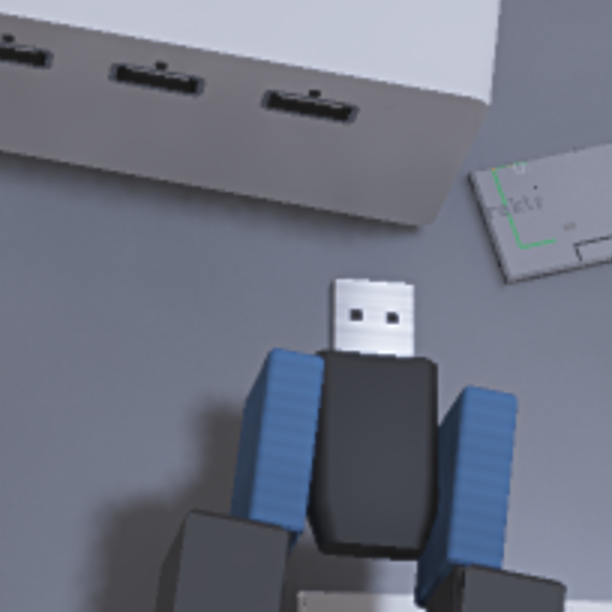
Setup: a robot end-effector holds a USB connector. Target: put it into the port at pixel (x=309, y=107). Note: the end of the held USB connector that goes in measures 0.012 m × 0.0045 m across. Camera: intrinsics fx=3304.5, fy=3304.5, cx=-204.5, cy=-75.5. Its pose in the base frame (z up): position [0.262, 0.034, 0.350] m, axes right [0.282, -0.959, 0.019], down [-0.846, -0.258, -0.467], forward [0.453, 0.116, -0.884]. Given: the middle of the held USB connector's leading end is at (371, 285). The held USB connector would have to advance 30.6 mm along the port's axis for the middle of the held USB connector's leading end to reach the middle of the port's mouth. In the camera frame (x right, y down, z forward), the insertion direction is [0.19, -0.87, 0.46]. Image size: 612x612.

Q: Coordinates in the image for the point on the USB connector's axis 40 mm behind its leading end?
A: (371, 549)

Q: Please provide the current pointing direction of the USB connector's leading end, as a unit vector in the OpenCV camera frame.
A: [0.08, -0.90, 0.44]

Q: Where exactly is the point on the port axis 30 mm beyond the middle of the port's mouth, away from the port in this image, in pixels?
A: (286, 285)

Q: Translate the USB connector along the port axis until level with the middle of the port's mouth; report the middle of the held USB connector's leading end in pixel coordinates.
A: (392, 100)

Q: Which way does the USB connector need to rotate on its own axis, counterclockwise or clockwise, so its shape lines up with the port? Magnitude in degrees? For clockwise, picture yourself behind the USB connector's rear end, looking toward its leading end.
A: Counterclockwise, 1.5 deg

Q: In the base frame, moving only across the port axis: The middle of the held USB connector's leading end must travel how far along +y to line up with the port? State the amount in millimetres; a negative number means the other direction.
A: +12

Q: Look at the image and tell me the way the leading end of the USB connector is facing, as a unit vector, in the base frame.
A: [0.98, 0.21, 0.04]

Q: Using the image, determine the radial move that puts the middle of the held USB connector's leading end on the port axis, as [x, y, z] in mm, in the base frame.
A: [-1.1, 11.6, -7.2]

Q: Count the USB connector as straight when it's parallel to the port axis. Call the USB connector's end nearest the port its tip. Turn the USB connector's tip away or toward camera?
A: away

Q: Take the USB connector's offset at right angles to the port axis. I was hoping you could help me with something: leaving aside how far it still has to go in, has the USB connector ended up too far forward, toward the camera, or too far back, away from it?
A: forward
